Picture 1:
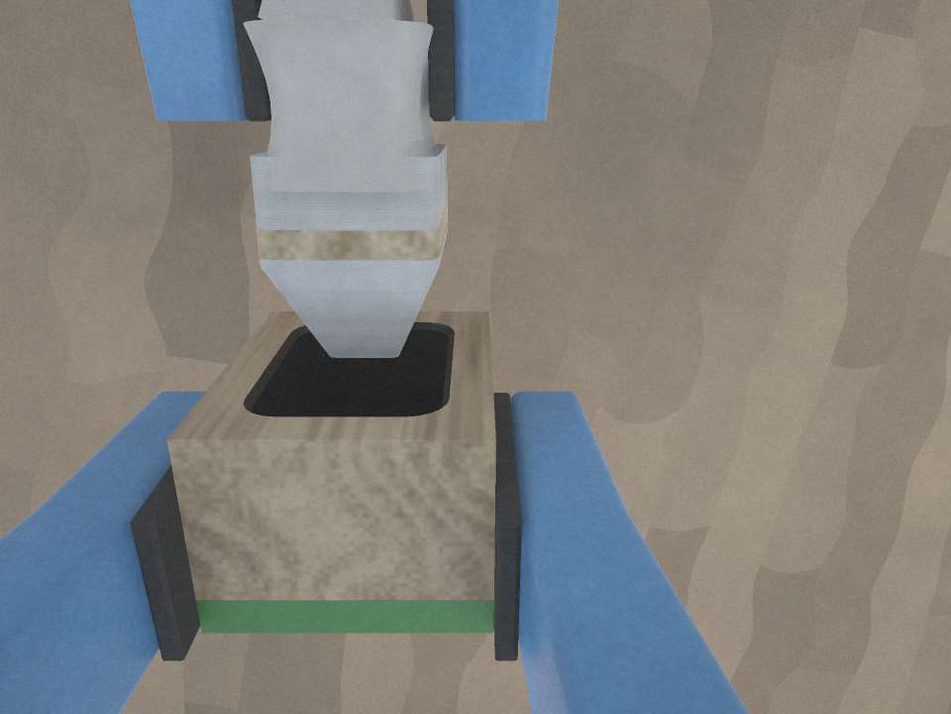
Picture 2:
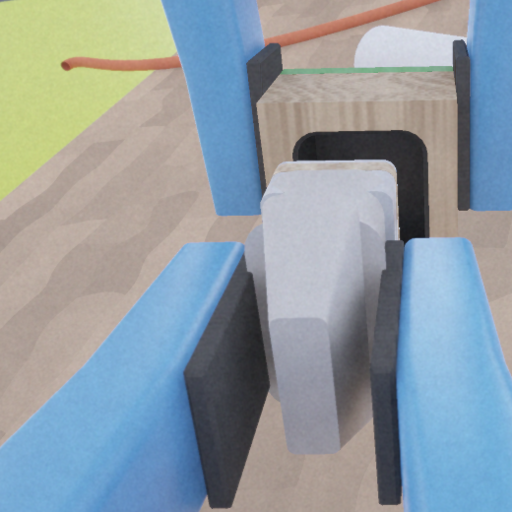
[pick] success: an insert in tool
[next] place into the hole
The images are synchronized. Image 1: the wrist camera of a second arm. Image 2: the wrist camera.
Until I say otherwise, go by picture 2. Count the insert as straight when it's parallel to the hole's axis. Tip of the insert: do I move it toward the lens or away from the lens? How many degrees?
Away from the lens, 3°

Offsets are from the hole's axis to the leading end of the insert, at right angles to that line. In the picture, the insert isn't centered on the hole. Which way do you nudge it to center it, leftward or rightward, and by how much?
Rightward, 3 mm

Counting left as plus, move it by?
-3 mm

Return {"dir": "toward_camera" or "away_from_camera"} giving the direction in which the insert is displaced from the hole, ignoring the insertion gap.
{"dir": "toward_camera"}
